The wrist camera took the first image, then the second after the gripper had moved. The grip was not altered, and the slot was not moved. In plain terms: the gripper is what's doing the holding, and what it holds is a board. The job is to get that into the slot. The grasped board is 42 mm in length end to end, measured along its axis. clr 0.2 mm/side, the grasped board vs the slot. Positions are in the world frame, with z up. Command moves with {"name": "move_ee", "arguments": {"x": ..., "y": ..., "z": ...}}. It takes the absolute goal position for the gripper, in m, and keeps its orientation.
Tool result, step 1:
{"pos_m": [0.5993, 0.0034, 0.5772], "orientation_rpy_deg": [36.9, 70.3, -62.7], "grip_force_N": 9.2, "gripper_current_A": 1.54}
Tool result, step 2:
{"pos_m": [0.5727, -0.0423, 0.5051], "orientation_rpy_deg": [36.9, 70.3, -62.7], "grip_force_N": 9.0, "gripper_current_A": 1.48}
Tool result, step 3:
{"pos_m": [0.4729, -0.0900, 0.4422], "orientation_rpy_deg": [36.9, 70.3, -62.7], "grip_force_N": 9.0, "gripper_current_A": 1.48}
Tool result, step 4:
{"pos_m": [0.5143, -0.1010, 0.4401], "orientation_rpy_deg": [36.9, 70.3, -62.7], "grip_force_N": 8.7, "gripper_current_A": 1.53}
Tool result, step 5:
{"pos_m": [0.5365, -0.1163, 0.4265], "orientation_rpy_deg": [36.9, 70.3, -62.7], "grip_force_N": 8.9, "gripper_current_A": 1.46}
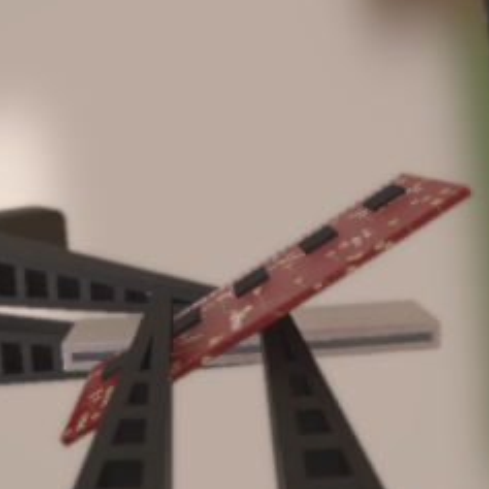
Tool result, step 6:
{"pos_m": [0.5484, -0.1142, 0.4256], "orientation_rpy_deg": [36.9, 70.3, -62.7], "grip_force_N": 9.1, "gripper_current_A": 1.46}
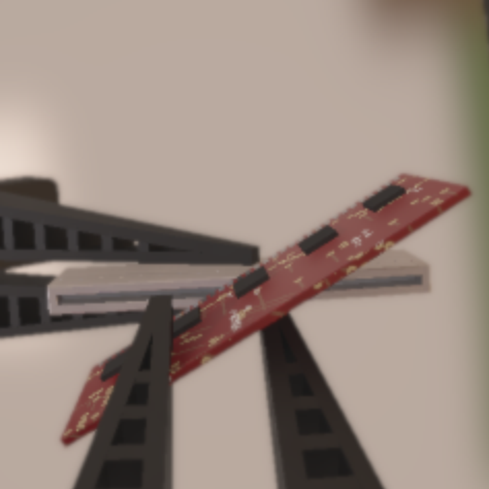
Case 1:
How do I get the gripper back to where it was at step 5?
{"name": "move_ee", "arguments": {"x": 0.5365, "y": -0.1163, "z": 0.4265}}
